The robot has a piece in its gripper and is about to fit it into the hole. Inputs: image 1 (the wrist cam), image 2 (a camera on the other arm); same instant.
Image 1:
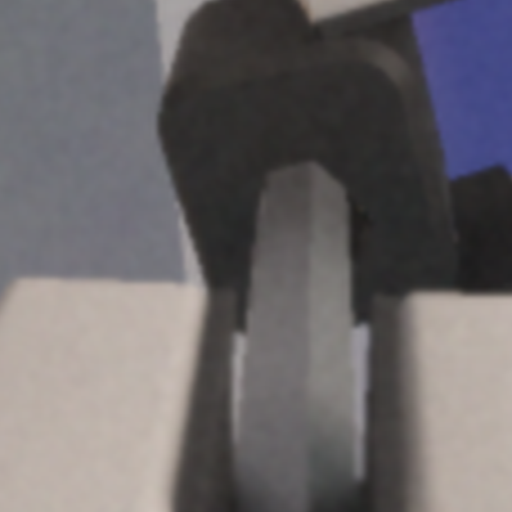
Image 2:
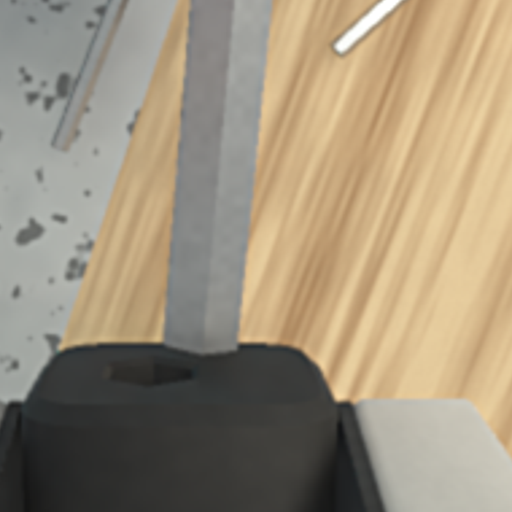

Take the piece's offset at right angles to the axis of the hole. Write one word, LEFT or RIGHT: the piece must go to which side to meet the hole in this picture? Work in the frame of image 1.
RIGHT
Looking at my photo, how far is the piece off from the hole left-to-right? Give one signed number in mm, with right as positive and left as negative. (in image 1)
-1.3 mm
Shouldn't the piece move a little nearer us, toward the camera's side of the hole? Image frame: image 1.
No
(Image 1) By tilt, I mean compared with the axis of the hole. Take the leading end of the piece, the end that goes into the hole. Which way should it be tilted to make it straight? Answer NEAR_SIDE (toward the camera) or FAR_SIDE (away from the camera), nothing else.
NEAR_SIDE
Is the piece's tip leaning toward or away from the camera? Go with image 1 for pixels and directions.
It's leaning away from the camera.
